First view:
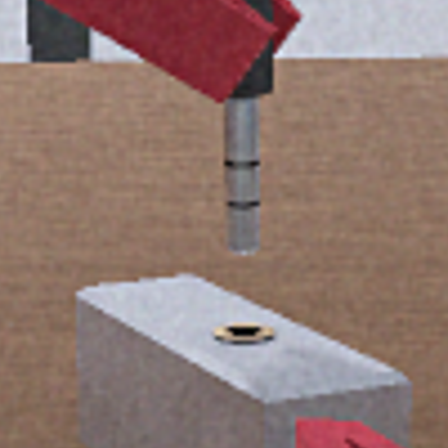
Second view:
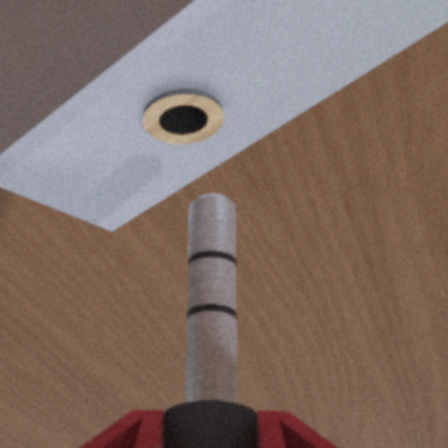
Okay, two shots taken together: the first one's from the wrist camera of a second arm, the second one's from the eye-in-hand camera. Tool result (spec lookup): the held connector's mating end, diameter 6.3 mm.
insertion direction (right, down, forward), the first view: [0.03, 0.98, 0.19]
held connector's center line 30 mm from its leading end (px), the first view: x=241, y=91
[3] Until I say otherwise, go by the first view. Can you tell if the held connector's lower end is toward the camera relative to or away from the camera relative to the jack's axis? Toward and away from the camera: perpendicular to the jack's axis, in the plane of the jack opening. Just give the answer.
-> away
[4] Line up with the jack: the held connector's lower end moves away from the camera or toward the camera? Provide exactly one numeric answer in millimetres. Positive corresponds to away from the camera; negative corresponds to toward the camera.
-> -3.3
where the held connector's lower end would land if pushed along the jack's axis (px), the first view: x=244, y=326
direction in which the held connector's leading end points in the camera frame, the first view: [0.04, 0.96, 0.27]
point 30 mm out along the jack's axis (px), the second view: x=197, y=310
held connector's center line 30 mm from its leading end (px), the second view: x=210, y=415
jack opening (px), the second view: x=183, y=120
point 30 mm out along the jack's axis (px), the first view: x=242, y=170
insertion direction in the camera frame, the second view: [-0.07, -0.90, 0.42]
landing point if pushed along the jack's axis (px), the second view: x=205, y=114
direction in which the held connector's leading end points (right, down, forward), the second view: [0.01, -0.92, 0.40]
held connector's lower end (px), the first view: x=243, y=250
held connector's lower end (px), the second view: x=212, y=201
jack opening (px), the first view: x=243, y=331
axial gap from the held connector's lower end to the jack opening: 14.4 mm
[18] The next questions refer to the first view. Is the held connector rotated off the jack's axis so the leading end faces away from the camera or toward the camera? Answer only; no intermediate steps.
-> away
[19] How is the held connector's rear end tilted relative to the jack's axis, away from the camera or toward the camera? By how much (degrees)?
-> toward, 4.8°
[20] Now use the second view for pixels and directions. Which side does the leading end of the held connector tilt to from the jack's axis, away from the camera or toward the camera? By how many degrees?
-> toward, 1.2°
